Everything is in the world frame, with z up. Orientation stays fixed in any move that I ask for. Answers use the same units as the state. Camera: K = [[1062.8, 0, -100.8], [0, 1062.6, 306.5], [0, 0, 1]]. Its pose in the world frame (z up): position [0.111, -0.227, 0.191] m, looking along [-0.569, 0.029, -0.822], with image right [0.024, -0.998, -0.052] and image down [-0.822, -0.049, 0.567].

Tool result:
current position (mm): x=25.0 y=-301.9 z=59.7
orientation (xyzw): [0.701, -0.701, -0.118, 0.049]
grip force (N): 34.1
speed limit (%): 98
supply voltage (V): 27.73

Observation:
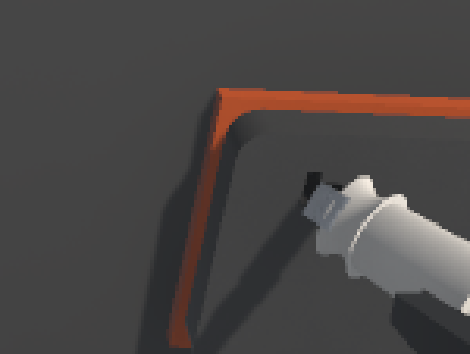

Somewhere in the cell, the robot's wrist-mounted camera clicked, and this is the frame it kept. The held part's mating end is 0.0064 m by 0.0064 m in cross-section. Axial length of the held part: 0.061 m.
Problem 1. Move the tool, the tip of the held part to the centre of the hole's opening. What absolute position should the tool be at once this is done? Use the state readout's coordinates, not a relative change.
x=26.3 y=-301.9 z=56.5
